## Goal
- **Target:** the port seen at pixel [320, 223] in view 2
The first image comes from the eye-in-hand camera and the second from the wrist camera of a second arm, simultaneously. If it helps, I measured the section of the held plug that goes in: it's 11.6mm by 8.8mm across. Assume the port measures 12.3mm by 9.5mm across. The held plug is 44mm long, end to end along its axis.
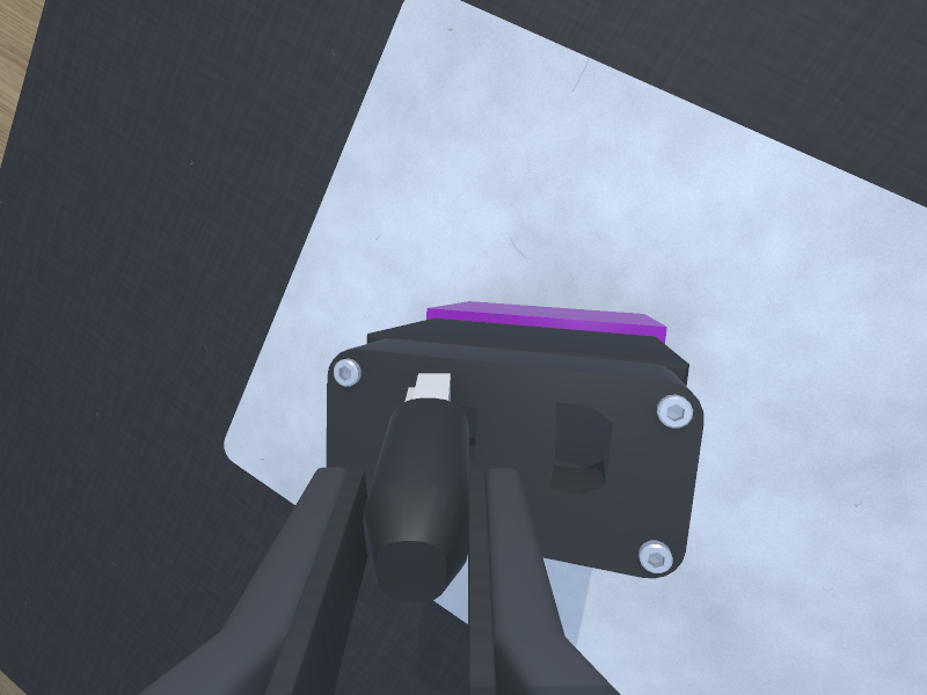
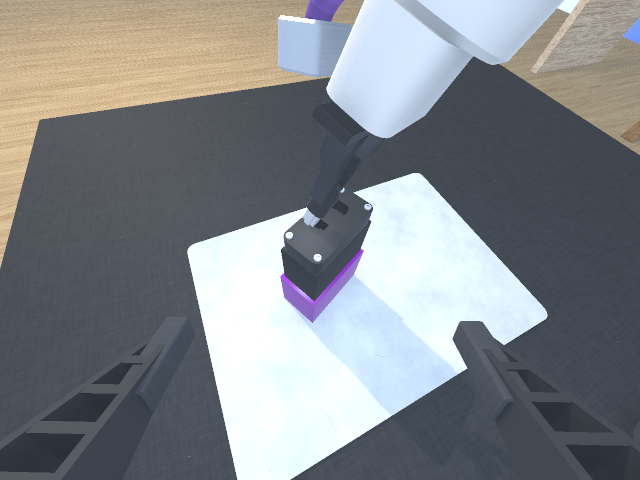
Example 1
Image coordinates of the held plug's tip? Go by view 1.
(435, 397)

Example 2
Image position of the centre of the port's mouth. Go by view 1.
(459, 433)

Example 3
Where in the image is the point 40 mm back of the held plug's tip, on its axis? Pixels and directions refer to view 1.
(415, 544)

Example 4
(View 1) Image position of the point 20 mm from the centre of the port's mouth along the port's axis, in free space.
(429, 468)

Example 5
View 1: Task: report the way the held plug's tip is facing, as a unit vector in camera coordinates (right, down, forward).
[0.01, -0.39, 0.92]

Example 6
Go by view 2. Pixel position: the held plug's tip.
(309, 220)

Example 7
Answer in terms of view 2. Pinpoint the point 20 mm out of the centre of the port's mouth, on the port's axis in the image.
(322, 208)

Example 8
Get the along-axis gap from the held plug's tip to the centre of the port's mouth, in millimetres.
2.3 mm

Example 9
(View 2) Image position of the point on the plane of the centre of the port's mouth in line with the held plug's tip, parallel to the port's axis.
(309, 222)

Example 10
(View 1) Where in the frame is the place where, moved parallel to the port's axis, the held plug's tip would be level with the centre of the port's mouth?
(438, 395)

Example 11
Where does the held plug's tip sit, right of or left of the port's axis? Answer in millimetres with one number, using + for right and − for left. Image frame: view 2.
-9.3

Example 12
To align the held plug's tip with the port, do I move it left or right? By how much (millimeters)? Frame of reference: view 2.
Right, 9.3 mm

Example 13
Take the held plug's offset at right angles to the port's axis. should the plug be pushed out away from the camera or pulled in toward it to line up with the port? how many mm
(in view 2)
pulled in toward the camera, 0.7 mm

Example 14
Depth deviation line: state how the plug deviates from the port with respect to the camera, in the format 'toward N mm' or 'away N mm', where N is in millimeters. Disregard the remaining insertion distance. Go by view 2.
away 0.7 mm

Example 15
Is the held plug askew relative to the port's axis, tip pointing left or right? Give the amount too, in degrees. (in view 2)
Left, 20°

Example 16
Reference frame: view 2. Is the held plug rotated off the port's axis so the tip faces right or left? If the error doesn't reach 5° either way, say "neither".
Left

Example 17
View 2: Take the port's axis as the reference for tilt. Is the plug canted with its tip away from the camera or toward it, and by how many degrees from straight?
Tip toward the camera, 3°

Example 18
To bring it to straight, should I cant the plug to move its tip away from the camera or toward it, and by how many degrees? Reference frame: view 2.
Tip away from the camera, 3°

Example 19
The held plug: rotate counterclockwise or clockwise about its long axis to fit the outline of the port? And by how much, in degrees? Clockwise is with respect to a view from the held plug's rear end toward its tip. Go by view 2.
Clockwise, 1°

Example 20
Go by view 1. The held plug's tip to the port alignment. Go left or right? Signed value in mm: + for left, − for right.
-4.7
